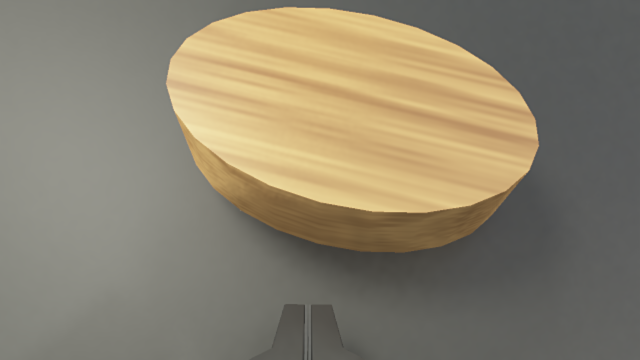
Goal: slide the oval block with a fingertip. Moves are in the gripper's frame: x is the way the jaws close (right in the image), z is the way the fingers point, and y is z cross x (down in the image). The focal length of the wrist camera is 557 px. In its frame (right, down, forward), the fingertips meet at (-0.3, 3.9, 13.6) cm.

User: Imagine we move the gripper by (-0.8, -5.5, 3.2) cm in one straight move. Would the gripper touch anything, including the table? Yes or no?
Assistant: Yes
